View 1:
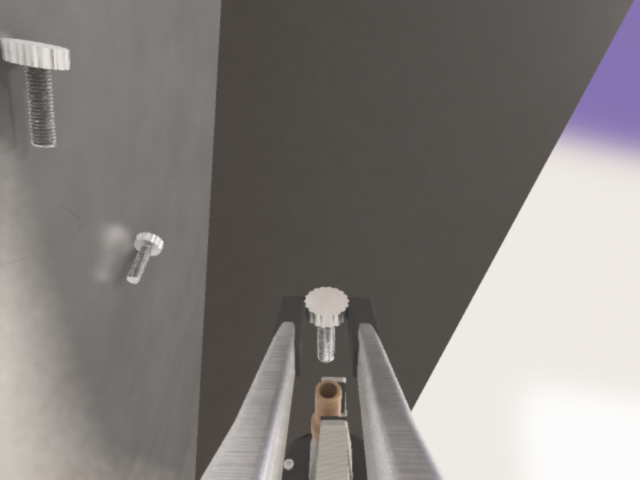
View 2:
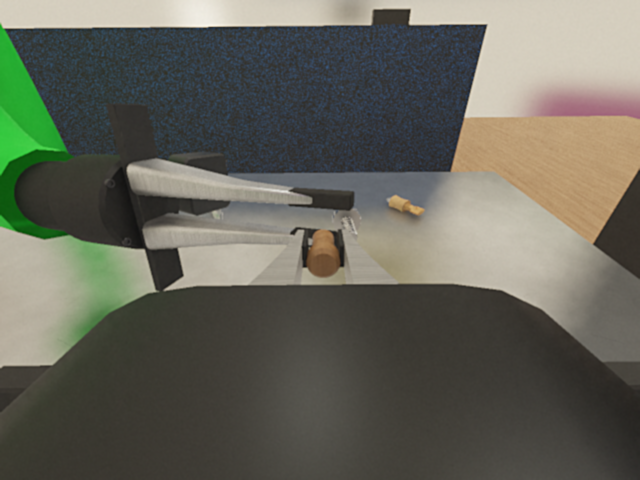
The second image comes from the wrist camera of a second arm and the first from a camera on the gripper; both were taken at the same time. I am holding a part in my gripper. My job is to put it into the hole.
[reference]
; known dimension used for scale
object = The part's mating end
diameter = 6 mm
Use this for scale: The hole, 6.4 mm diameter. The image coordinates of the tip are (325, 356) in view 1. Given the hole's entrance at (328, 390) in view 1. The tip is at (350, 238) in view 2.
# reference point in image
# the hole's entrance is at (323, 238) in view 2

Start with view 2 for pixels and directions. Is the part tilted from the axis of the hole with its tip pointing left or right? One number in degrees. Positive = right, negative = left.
0
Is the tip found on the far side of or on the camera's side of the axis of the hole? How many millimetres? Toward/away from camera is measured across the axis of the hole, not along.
Far side, 2.4 mm
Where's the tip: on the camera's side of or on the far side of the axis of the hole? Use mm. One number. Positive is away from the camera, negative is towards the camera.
2.4
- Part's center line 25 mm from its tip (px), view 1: (326, 303)
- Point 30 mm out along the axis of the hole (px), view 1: (329, 325)
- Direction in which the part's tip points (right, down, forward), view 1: [0.00, 0.84, 0.54]
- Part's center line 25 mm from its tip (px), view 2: (346, 219)
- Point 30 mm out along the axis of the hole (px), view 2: (322, 216)
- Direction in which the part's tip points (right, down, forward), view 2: [-0.01, 0.39, -0.92]
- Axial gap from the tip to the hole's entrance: 2.9 mm
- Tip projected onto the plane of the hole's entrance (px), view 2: (351, 240)
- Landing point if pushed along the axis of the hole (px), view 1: (325, 361)
